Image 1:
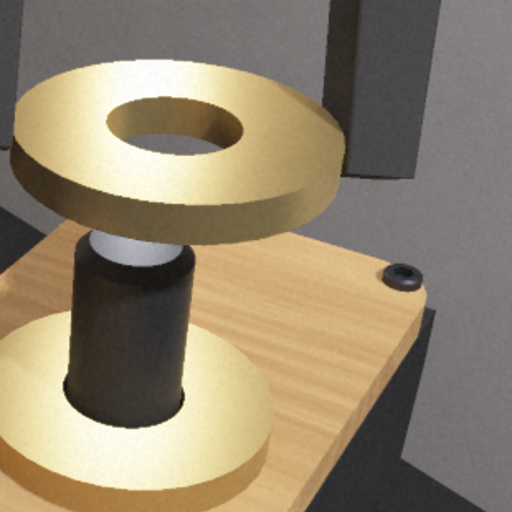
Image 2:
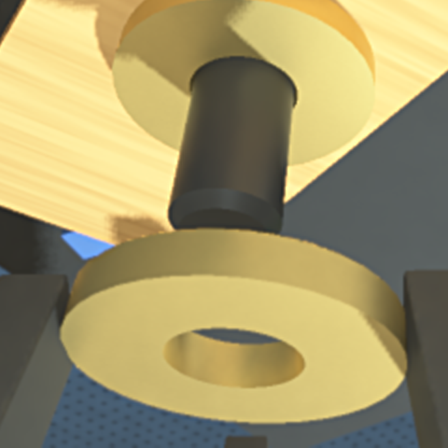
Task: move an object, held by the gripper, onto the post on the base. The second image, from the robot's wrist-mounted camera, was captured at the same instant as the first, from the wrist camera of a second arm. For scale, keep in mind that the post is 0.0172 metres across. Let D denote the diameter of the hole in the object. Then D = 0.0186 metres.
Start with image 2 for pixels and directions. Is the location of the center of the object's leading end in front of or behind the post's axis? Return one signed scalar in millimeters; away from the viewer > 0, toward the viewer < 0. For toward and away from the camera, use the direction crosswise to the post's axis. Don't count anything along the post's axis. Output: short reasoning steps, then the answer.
Image 2: leading end at [239, 314], post at [222, 232]
Image 1: leading end at [170, 163], post at [135, 241]
Let g be the gap along the axis, d the offset away from image 2's camera, and s the offset to the right in image 2
s ≈ 3.8 mm
In image 2 it looks 10.2 mm out along the axis: 0.87 g + 0.49 d - 0.01 s = 10.2
In image 1 it looks 11.3 mm out along the axis: 0.86 g - 0.51 d + 0.01 s = 11.3
Solving: g = 12.4 mm, d = -1.1 mm
Answer: -1.1

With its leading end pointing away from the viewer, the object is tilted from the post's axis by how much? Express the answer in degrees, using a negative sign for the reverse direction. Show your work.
If it were straight, the object would be seen about 65° from end-on
It's seen about 65° from end-on
Its tail end leans 65 - 65 = 0°
Answer: 0
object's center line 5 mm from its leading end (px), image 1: [173, 131]
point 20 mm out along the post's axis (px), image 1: [146, 115]
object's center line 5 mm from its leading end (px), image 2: [234, 352]
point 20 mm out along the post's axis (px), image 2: [202, 372]
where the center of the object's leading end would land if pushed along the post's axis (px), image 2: [249, 232]
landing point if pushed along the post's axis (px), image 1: [163, 240]

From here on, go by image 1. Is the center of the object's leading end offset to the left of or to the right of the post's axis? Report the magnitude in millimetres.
3.8 mm right

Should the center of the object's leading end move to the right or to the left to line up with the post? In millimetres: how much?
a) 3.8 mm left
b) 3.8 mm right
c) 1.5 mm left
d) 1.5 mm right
a
